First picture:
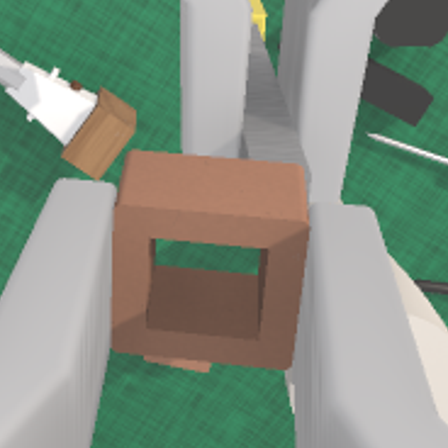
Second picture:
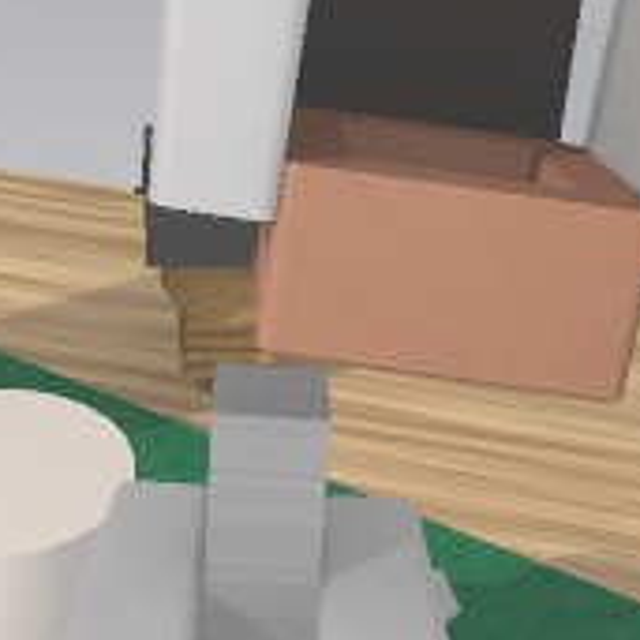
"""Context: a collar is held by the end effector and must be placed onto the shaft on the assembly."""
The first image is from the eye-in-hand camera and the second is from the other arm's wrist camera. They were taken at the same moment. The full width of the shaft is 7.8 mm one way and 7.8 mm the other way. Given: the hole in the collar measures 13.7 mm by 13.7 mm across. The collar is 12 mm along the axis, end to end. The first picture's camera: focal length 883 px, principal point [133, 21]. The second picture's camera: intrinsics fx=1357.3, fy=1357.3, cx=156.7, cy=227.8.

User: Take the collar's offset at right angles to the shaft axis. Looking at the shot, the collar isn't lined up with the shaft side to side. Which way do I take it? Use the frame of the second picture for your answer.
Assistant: Left

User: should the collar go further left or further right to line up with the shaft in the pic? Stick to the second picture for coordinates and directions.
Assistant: further left

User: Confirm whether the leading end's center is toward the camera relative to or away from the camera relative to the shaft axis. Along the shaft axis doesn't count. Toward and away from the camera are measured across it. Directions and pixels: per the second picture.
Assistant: away

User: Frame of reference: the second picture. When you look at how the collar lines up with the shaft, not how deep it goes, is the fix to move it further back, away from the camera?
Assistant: No

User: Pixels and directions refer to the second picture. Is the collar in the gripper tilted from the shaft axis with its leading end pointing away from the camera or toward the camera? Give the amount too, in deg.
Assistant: toward, 6°

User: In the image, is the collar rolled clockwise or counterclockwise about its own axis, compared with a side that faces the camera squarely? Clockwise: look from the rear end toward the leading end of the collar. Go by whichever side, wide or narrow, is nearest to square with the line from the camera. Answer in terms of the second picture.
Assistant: counterclockwise

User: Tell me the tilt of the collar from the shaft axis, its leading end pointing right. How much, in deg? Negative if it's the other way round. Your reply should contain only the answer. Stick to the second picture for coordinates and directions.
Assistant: -5

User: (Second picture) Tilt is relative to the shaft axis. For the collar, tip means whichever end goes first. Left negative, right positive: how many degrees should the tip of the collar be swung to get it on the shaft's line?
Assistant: 5°
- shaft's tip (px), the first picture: [279, 199]
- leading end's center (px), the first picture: [209, 228]
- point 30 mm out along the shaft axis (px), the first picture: [321, 350]
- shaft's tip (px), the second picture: [270, 390]
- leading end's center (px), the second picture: [418, 322]
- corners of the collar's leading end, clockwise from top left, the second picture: [256, 256], [549, 298], [625, 407], [254, 353]
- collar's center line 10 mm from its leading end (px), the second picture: [445, 179]
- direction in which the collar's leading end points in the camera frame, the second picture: [-0.13, 0.96, 0.25]
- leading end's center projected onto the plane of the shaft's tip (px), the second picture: [412, 386]
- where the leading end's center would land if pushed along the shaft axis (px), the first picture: [206, 208]
